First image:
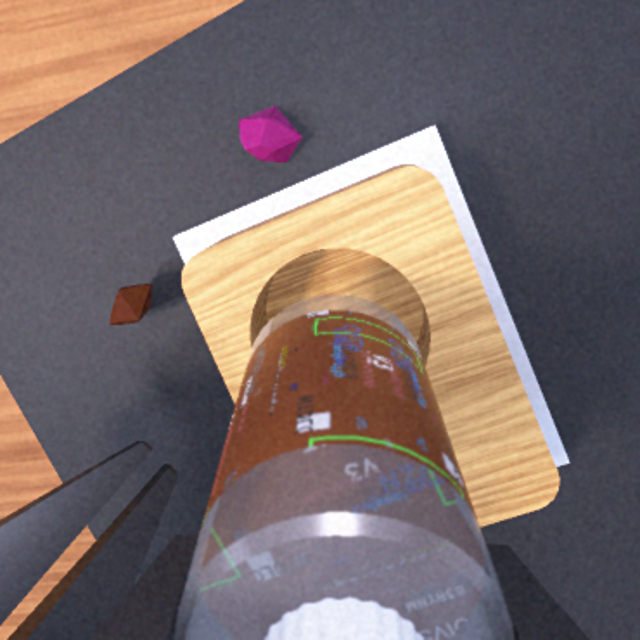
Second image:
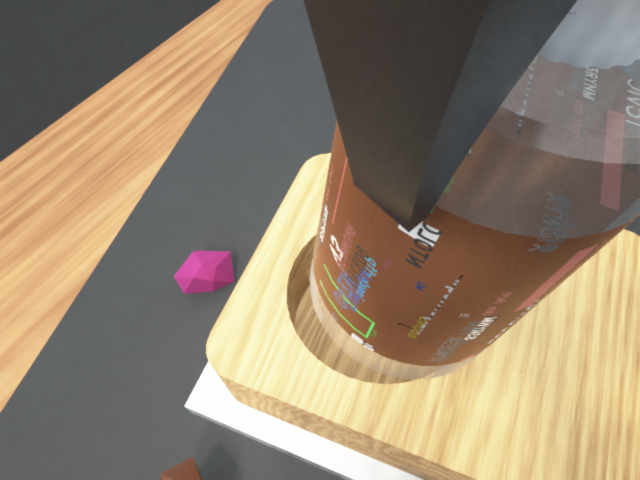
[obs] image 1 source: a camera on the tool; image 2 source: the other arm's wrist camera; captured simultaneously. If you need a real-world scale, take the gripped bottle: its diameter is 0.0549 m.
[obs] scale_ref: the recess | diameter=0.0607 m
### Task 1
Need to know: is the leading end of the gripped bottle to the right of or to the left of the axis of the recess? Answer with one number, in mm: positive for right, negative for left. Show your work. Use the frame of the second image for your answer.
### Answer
Leading end at (402, 287), recess at (380, 289)
Gap along the axis ≈ 11.7 mm
Pushed straight in, it lands at (399, 305)
Its miss has a component of 20.4 px right
Scale that way ≈ 3.21 px/mm
Offset = 20.4 / 3.21 = 6.4 mm
So: 6.4
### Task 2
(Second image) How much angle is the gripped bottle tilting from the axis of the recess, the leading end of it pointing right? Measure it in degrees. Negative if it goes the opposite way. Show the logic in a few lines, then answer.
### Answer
Leading end at (402, 287)
50 mm back along its center line: (462, 178)
If it were straight, that would be at (425, 173)
The difference has a component of 37.6 px right
At about 4.98 px/mm, that's 37.6 / 4.98 = 7.6 mm
Its rear end leans asin(7.6 / 50) = 9° that way, so its leading end points left
So: -9
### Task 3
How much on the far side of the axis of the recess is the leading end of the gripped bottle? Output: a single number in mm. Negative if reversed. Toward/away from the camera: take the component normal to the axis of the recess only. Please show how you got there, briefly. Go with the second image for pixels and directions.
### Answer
The second image: leading end at (402, 287), recess at (380, 289)
The first image: leading end at (334, 373), recess at (338, 336)
Let g be the gap along the axis, d the offset away from the second image's camera, and s the offset to the right in the second image
s ≈ 6.4 mm
In the second image it looks 1.4 mm out along the axis: 0.47 g + 0.88 d - 0.04 s = 1.4
In the first image it looks 11.2 mm out along the axis: 0.34 g - 0.64 d + 0.69 s = 11.2
Solving: g = 11.7 mm, d = -4.4 mm
So: -4.4
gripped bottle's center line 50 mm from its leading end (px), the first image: (338, 488)
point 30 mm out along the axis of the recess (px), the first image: (331, 373)
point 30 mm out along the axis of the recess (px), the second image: (387, 237)
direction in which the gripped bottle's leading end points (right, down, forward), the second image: [-0.10, 0.53, 0.84]
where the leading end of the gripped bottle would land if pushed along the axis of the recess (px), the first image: (337, 358)
